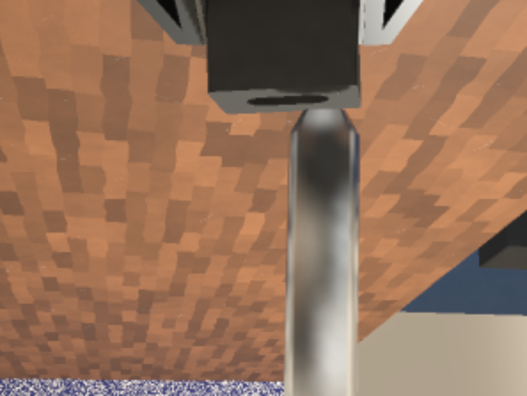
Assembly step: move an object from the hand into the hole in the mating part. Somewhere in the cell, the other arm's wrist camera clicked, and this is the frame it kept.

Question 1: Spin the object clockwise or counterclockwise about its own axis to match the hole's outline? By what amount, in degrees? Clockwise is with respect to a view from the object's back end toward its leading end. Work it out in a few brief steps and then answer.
Across its leading end, its midline runs from [303, 111] to [346, 111]
Matched to the hole, that would run from [303, 111] to [346, 110]
So it's rolled about 2° clockwise
Final answer: Counterclockwise, 2°
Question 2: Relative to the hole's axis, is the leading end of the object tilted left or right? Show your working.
Leading end at [324, 111]
30 mm back along its center line: [321, 301]
If it were straight, that would be at [330, 301]
The difference has a component of 9.0 px left
At about 6.42 px/mm, that's 9.0 / 6.42 = 1.4 mm
Its back end leans asin(1.4 / 30) = 3° that way, so its leading end points right
Final answer: Right
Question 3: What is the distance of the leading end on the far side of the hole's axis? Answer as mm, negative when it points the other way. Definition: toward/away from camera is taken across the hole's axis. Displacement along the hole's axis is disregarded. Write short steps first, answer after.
Leading end at [324, 111], hole at [287, 100]
Gap along the axis ≈ 2.8 mm
Pushed straight in, it lands at [324, 93]
Its miss has a component of 6.2 px towards the camera
Scale that way ≈ 1.52 px/mm
Offset = 6.2 / 1.52 = 4.1 mm
Final answer: -4.1
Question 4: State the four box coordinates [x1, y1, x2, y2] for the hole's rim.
[246, 94, 328, 105]
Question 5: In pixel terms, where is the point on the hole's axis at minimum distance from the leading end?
[288, 117]
